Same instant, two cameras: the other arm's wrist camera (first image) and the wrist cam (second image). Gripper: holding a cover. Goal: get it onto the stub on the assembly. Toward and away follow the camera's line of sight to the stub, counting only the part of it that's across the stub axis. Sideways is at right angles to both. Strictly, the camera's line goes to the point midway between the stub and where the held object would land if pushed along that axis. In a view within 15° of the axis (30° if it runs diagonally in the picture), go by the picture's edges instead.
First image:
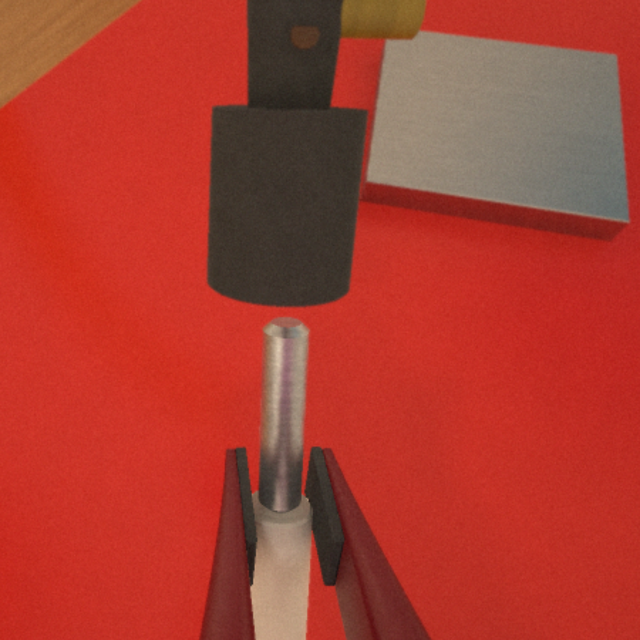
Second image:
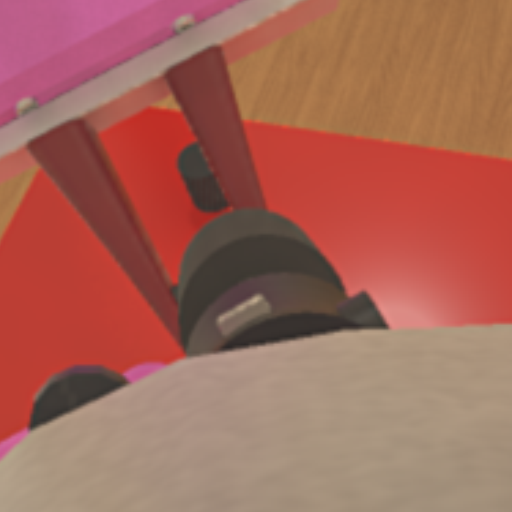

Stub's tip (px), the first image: (286,322)
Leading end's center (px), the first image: (276,284)
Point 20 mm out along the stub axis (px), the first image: (290,215)
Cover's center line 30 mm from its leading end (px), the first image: (291,64)
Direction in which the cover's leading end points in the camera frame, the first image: [-0.02, 0.95, 0.33]
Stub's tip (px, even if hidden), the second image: (273,398)
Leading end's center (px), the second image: (250,278)
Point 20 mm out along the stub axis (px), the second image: (290,441)
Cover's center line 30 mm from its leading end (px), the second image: (268,330)
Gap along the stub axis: 14.4 mm
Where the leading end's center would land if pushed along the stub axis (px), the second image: (240,260)
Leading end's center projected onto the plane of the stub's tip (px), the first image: (273,374)
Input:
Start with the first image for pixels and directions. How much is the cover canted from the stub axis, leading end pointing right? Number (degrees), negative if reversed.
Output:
-2
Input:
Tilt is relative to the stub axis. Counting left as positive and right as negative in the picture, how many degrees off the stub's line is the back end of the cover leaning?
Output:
-2°
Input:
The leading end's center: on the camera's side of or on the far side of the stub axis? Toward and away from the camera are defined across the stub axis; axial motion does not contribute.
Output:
Camera's side
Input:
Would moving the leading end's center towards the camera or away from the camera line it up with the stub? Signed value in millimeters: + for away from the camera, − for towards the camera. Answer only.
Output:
23.5
